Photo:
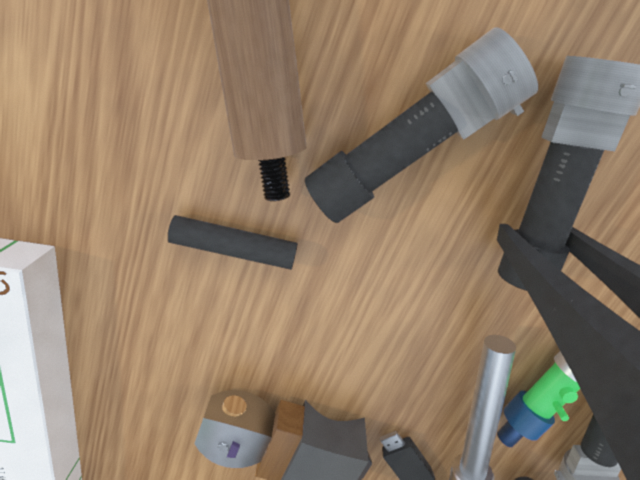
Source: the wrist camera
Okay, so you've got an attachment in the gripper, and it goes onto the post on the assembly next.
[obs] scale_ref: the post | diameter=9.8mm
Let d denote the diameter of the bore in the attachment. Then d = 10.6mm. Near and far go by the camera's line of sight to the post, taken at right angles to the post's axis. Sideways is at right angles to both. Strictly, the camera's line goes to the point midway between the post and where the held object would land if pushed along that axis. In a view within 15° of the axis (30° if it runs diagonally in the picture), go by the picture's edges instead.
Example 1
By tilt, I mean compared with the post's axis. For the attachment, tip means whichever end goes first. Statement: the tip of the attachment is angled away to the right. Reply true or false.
false

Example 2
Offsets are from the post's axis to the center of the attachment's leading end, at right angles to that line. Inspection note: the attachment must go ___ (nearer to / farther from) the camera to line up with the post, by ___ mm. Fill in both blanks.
Nearer to, 3.7 mm

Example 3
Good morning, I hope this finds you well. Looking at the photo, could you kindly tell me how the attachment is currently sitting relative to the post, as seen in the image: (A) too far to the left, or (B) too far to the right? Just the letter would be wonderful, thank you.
B

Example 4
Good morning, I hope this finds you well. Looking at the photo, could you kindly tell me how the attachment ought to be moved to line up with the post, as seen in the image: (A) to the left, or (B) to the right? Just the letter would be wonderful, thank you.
A

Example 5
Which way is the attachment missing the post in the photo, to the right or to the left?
It's missing it to the right.
